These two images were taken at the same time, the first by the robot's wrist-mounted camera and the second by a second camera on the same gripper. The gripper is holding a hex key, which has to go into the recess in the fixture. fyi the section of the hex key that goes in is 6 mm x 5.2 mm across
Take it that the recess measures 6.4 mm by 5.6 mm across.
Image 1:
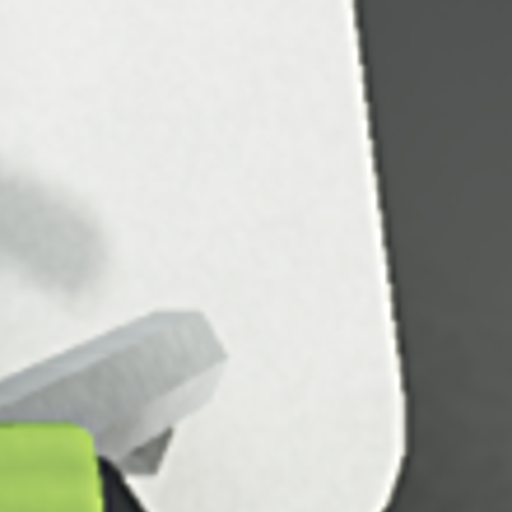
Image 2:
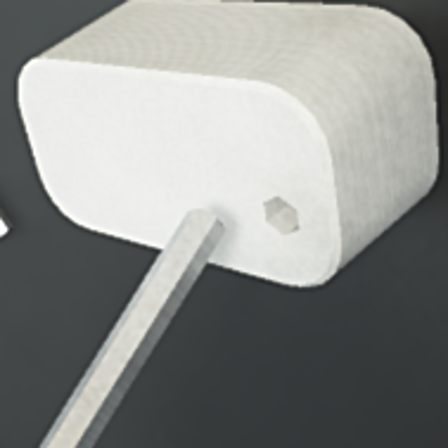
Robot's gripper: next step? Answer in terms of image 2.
Swing the hex key's tail end 19° toward the top of the picture and 18° nearer to the camera, pivoting on its tip. Move the hex key 5.9 mm toward the bottom of the picture and 2.4 mm nearer to the camera. Then slide it straight in.
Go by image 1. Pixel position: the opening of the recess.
(129, 430)
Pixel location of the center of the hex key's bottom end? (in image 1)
(186, 353)
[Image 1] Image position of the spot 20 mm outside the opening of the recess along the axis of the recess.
(185, 498)
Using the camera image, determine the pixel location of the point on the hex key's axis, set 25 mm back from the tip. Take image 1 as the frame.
(65, 417)
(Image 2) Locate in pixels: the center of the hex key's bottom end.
(208, 218)
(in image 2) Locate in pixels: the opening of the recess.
(281, 216)
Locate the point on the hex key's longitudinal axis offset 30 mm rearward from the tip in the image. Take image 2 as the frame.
(92, 404)
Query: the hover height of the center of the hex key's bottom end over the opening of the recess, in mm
7.8 mm
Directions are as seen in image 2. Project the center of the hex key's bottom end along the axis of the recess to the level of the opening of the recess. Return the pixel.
(244, 190)
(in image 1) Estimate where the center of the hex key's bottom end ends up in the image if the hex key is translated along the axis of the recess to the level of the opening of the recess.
(164, 335)
